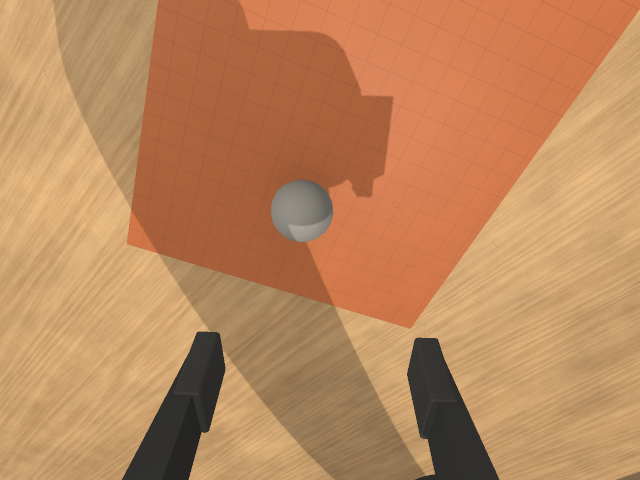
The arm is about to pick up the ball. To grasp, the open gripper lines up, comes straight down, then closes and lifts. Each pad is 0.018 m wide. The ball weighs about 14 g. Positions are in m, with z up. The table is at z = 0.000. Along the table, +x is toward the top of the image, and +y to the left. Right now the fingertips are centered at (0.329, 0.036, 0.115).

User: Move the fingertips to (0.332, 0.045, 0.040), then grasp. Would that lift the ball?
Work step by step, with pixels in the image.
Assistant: Open fingertips: (238, 237) and (368, 240)
Their height above the table: 0.040 m
Way in: clear.
Between the pads: nothing. They close 0.004 m short of it.
Answer: No.
